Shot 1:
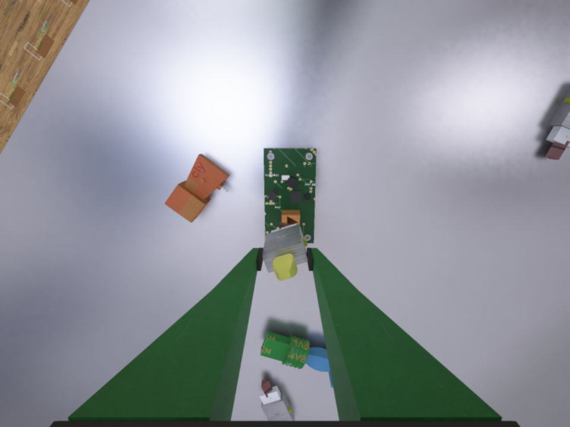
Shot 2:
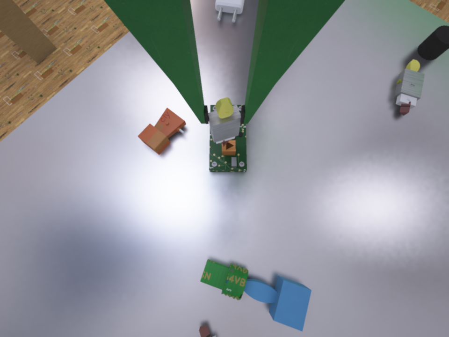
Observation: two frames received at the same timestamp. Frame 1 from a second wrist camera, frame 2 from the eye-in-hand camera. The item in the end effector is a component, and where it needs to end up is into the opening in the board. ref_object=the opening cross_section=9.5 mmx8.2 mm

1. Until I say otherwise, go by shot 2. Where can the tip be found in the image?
(224, 142)

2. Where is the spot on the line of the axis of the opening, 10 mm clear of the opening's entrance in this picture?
(228, 141)

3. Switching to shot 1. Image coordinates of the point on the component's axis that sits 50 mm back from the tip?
(285, 254)

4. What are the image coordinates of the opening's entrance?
(290, 222)

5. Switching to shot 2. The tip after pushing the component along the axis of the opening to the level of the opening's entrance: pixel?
(224, 145)

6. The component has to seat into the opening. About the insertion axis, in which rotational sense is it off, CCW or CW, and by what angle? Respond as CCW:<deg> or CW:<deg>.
CCW:18

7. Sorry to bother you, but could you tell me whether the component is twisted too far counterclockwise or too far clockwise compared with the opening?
Counterclockwise

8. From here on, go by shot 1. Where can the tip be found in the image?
(285, 226)

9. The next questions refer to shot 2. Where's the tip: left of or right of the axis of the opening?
Left

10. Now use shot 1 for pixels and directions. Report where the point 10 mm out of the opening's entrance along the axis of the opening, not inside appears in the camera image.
(291, 226)

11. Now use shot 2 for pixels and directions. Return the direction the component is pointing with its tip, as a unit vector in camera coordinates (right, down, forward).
[0.00, 0.25, 0.97]

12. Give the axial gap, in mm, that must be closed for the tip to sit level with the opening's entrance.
Hard to tell from this far: roughly 4 to 29 mm. A closer look would settle it.

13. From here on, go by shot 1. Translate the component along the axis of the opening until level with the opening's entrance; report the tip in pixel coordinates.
(285, 222)

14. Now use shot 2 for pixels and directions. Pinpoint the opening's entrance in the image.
(228, 145)

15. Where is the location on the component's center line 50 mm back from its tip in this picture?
(224, 118)
